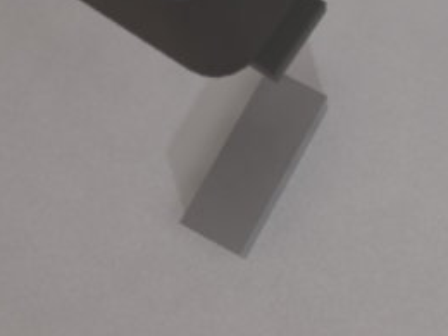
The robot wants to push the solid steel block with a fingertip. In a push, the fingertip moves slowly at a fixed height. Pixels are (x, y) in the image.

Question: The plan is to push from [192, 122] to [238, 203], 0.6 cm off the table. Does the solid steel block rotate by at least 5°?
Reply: Yes

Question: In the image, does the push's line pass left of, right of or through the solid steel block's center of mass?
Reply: Left of it

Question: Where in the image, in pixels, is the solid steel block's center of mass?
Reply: [257, 163]

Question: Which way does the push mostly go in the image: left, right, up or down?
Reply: down
